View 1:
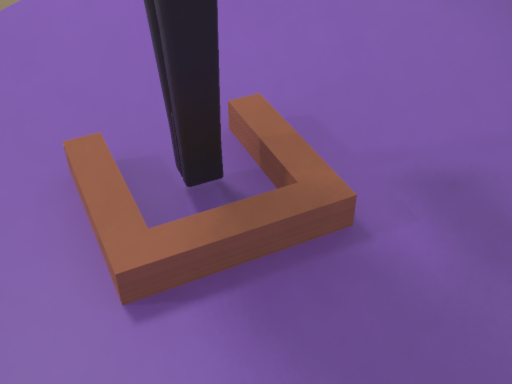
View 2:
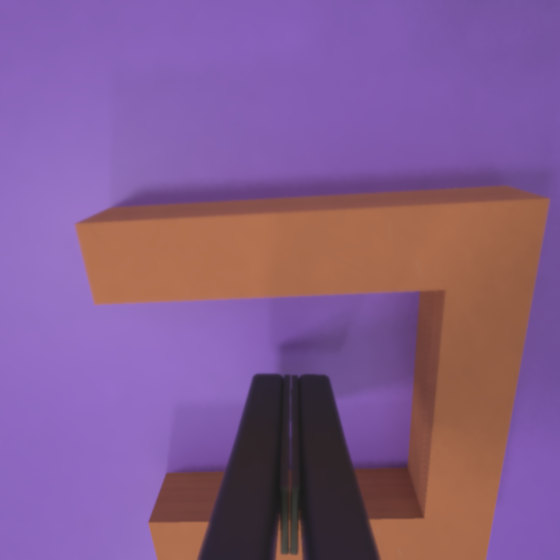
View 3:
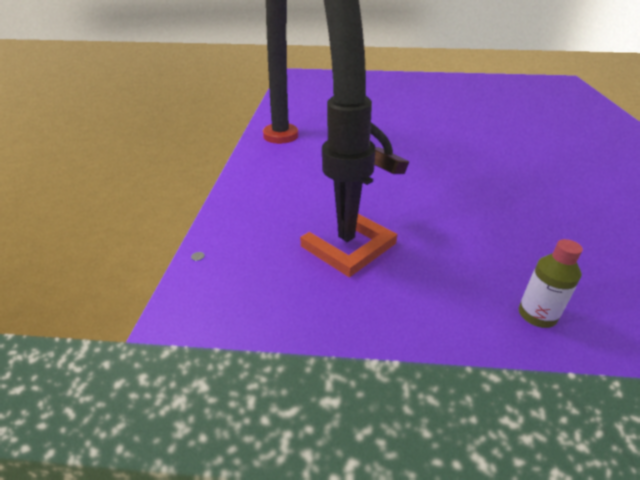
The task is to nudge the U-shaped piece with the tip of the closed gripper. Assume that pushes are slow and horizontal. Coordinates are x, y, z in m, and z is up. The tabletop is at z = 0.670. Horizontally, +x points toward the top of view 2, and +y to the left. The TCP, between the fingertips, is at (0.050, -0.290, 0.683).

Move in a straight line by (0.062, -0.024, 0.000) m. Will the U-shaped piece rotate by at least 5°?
Yes.

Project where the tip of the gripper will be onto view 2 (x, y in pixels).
(389, 195)

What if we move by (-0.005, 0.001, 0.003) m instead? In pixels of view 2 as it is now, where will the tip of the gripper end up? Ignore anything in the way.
(287, 423)
